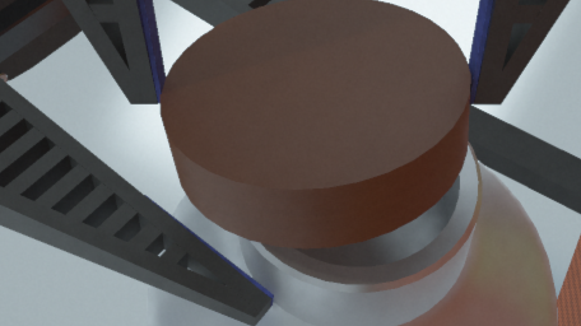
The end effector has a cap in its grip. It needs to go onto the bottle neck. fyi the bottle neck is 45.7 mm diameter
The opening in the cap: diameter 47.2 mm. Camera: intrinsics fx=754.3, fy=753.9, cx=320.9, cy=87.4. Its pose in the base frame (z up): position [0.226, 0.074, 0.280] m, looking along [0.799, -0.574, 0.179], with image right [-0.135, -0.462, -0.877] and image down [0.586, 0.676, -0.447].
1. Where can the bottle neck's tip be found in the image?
(356, 172)

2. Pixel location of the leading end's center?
(320, 135)

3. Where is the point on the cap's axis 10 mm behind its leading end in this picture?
(315, 89)

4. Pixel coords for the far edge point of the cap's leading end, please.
(326, 51)

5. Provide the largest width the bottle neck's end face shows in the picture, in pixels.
243 px

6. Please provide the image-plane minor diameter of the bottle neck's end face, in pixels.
202 px

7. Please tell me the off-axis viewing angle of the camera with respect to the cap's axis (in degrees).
48°

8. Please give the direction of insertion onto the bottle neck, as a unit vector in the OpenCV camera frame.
[0.01, 0.65, 0.76]

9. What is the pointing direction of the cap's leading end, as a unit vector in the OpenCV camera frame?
[0.09, 0.78, 0.62]

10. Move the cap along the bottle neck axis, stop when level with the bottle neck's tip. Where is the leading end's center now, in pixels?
(321, 170)

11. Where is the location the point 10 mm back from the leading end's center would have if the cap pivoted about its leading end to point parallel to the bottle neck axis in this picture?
(320, 98)

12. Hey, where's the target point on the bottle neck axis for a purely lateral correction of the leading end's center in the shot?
(357, 138)

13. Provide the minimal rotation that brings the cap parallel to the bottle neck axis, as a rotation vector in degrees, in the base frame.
[-1, -9, -8]

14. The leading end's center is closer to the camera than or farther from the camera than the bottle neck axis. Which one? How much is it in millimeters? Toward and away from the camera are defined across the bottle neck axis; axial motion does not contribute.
0 mm

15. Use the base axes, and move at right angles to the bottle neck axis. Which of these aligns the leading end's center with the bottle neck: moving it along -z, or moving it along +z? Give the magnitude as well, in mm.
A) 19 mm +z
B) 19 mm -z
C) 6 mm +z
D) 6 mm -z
D

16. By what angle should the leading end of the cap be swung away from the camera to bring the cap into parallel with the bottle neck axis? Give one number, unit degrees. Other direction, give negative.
11

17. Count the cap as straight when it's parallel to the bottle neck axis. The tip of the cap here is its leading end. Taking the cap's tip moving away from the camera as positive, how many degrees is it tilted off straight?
-11°

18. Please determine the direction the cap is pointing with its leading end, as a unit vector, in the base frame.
[0.94, 0.13, -0.32]
